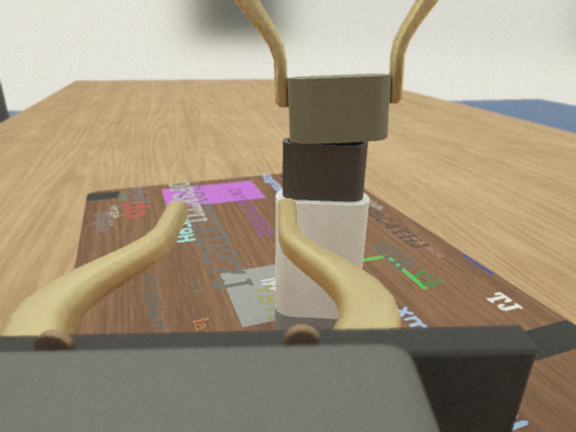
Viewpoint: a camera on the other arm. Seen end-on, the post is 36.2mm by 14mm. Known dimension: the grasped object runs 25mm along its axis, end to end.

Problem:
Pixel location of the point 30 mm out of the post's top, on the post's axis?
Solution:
(329, 66)
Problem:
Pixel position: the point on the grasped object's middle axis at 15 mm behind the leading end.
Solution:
(338, 101)
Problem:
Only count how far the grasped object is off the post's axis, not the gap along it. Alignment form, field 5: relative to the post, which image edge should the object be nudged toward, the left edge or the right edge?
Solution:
Left edge
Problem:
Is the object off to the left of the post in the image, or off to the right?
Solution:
It's off to the right.
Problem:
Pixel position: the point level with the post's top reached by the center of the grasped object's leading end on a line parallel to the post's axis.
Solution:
(337, 143)
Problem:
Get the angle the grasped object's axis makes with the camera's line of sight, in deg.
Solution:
79
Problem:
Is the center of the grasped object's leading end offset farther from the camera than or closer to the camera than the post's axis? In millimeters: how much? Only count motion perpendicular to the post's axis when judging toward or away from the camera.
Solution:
3.4 mm closer
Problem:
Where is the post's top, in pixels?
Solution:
(325, 141)
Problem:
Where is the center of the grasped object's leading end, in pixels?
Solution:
(338, 138)
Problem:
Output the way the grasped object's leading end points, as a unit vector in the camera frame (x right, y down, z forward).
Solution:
[0.04, 0.93, 0.36]
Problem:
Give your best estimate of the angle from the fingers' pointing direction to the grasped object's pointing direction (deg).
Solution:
0
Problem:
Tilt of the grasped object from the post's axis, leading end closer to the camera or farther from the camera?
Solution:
closer
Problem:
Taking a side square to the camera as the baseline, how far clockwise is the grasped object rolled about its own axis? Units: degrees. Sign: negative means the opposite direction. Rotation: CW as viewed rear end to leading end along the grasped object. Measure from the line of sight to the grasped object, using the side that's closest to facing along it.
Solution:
-9
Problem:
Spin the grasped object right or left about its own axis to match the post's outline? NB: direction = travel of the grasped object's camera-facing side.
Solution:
left
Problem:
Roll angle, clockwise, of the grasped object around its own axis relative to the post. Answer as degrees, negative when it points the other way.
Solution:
-7
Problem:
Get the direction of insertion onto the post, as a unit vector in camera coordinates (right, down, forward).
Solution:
[-0.02, 0.92, 0.40]
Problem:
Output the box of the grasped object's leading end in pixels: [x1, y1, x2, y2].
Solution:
[289, 133, 387, 144]
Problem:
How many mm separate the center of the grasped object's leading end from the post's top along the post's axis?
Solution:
2.2 mm
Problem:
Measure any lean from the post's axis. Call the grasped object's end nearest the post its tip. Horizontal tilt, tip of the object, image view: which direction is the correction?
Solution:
Left
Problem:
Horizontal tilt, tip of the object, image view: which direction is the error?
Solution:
Right
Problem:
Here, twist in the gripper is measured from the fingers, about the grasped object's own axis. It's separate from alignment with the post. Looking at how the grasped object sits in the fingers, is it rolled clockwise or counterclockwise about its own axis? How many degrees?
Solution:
3° counterclockwise
